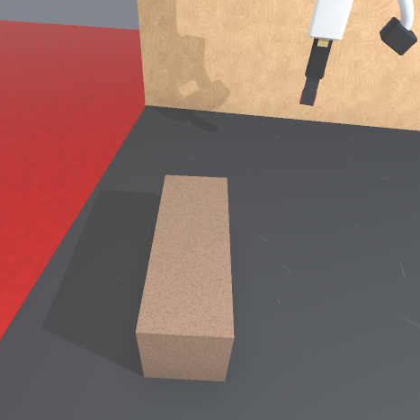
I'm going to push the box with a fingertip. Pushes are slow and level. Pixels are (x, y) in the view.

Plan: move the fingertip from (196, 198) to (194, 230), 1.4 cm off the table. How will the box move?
It slides along with almost no turn.
